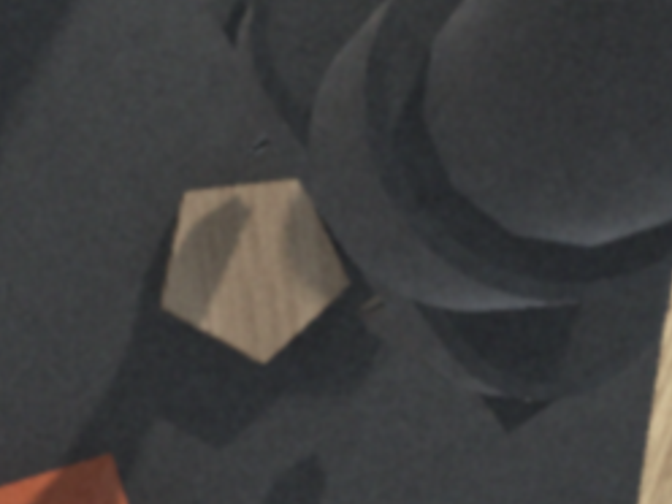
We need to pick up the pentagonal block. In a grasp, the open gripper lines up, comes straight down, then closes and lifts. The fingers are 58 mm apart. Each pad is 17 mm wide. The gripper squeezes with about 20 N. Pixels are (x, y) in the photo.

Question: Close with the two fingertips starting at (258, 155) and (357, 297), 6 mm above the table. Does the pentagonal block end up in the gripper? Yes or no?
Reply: Yes
